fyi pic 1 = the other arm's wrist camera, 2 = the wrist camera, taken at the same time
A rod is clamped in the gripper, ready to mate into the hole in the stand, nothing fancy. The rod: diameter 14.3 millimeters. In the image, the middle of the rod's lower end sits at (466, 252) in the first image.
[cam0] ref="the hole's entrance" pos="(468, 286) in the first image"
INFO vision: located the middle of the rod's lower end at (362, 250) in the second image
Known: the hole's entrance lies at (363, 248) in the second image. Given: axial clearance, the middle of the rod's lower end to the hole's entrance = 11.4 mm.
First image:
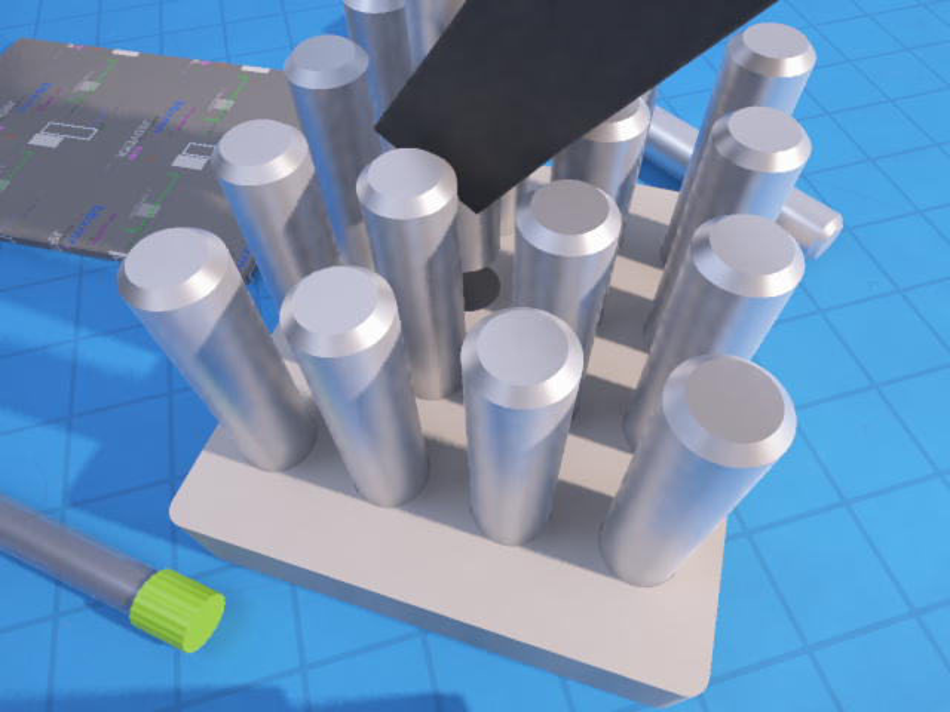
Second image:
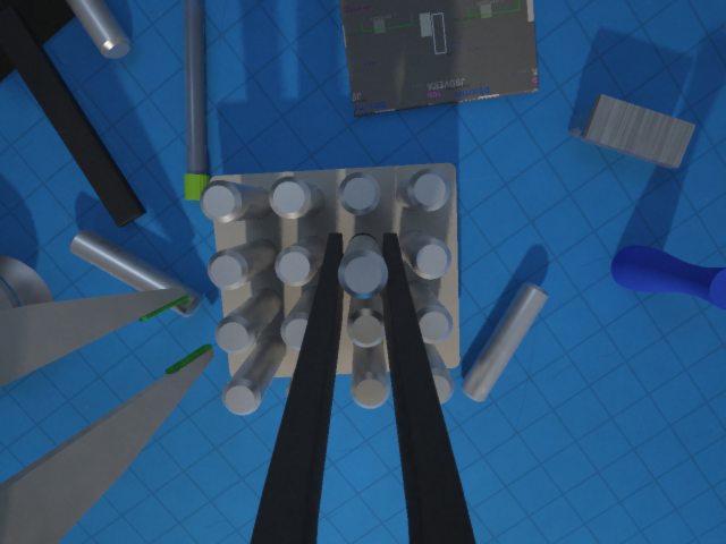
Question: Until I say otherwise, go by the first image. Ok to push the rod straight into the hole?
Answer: Yes. It's lined up and straight, so push it straight in.
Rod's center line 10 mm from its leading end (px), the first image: (464, 218)
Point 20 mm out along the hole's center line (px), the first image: (465, 222)
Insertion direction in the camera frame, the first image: [0.02, 0.55, 0.84]
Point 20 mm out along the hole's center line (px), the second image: (363, 253)
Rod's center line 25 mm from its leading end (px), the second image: (362, 257)
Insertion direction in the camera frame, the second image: [0.00, -0.15, 0.99]
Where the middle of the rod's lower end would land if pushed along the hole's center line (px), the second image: (362, 248)
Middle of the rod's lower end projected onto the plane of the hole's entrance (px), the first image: (468, 286)
